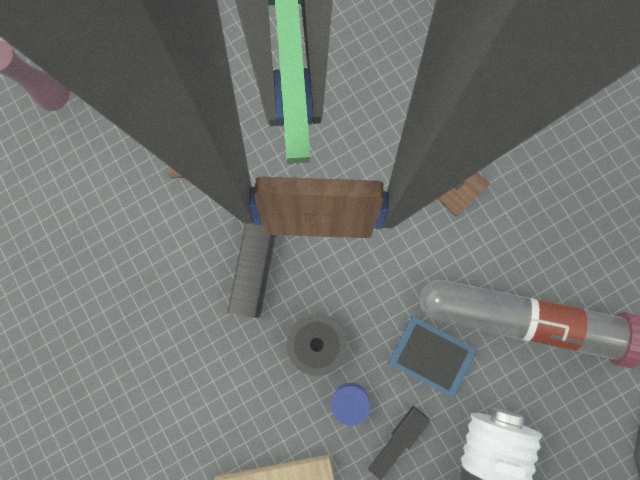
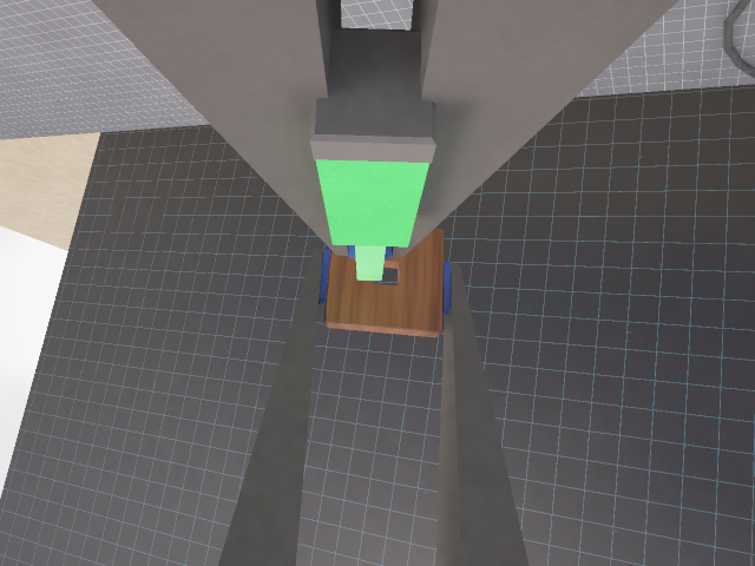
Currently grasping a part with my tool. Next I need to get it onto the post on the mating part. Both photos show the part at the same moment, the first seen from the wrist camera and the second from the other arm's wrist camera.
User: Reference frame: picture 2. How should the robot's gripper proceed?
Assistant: Tilt the part's rear end 7° right and 12° toward the top of the picture, pivoting on its leading end. Twist it 2° clockwise, as seen from its rear end. Shift the part 5 mm left and 2 mm toward the bottom of the picture. Then guide it straight on.
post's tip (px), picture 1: [298, 160]
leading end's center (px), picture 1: [318, 202]
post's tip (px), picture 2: [369, 268]
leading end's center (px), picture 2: [386, 272]
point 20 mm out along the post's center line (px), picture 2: [369, 283]
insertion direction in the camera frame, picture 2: [0.02, -0.20, -0.98]
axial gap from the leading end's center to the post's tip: 12 mm
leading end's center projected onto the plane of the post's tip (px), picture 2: [388, 262]
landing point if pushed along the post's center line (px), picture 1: [315, 160]
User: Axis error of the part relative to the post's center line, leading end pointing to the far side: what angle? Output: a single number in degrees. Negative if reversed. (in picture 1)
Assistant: 12
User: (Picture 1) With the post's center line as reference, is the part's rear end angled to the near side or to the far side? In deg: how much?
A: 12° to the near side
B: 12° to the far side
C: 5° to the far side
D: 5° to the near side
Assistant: A
